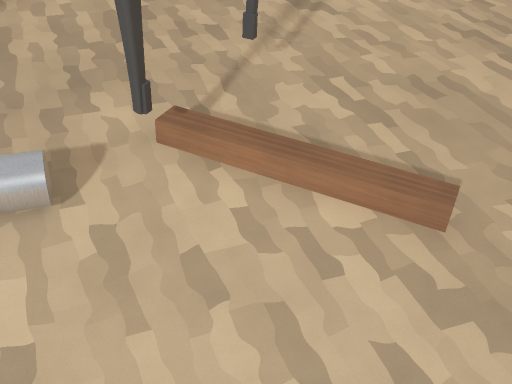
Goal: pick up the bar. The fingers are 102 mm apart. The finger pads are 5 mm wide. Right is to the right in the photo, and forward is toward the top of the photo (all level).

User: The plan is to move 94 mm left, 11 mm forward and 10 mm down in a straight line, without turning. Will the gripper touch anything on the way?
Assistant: No.
